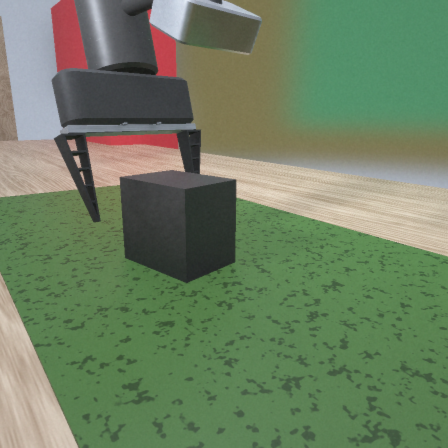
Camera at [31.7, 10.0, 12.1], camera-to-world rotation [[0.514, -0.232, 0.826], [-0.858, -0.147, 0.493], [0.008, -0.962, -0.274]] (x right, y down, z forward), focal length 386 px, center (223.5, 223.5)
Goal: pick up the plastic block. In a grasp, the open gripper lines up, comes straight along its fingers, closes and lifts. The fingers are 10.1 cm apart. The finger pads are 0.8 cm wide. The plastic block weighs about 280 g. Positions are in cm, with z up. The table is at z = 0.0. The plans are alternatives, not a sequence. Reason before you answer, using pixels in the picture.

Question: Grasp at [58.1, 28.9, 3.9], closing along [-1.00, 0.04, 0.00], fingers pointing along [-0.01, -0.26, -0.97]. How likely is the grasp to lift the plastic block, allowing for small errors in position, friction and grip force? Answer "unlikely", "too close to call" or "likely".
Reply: Open fingertips: [151, 225] and [224, 201]
Their height above the table: 3.9 cm
Way in: clear.
The fingers overlap it by 3.4 cm from their tips.
Width at the pads: 5.7 cm
Once gripped, the pads press on it head-on.
Weight: about 280 g
Center of mass: [178, 220]
The pads can hold that.
Answer: likely

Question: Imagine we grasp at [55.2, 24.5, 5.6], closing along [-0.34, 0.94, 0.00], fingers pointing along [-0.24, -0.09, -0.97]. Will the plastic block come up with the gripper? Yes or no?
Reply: Open fingertips: [154, 202] and [288, 209]
Their height above the table: 5.6 cm
Way in: a finger hits the plastic block at [157, 182].
Answer: No

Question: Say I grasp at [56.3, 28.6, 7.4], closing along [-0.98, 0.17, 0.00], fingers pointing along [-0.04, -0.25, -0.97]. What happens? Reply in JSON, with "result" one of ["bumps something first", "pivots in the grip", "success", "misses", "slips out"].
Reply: Open fingertips: [129, 182] and [224, 168]
Their height above the table: 7.4 cm
Way in: clear.
Between the pads: nothing. They close 0.2 cm short of it.
Answer: {"result": "misses"}

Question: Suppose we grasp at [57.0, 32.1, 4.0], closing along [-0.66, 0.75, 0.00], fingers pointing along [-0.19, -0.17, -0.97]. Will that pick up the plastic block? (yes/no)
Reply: Open fingertips: [96, 211] and [212, 207]
Their height above the table: 4.0 cm
Way in: clear.
The fingers overlap it by 3.3 cm from their tips.
They meet a corner or a slope.
That's too steep for friction to hold.
Answer: no
